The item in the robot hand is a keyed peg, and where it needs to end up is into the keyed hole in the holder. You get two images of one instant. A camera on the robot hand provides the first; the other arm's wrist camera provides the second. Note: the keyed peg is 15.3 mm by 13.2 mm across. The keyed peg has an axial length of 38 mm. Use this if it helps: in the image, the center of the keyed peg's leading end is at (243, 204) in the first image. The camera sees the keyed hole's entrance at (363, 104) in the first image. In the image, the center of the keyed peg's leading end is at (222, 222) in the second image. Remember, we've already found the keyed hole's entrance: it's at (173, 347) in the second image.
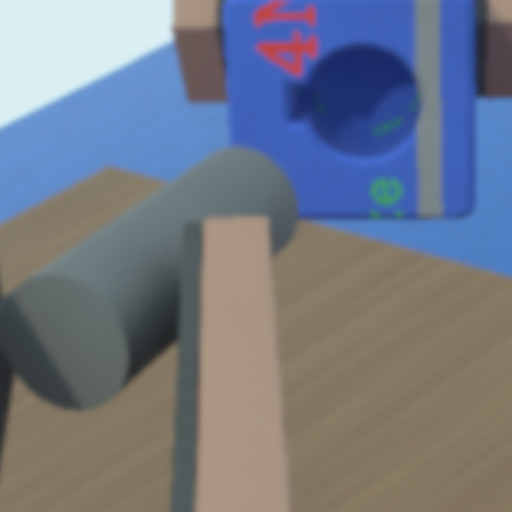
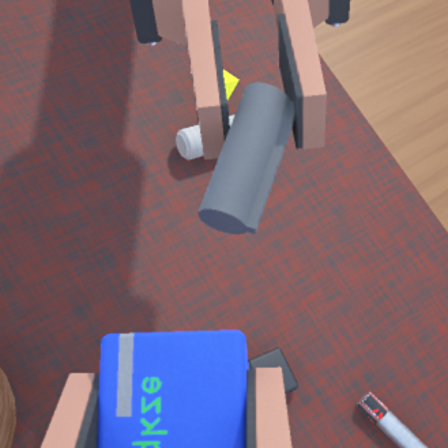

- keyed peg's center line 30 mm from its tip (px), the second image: (258, 123)
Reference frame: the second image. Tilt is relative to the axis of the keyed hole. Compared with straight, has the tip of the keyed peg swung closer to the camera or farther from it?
farther
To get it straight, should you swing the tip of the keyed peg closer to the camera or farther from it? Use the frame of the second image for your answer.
closer
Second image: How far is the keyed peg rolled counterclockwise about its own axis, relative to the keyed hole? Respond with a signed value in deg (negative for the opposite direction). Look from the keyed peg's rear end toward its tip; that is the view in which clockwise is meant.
0
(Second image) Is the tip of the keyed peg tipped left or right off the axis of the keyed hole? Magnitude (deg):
left, 19 degrees
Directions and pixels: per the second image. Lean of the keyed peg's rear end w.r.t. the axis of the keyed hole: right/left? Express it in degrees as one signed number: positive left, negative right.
-19
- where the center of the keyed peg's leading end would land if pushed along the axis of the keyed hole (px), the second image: (224, 347)
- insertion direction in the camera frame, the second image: [0.03, 0.95, -0.32]
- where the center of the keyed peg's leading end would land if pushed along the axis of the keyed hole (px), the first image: (269, 114)
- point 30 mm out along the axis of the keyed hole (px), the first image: (353, 183)
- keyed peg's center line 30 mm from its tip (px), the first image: (108, 308)
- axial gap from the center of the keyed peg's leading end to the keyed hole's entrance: 32.7 mm
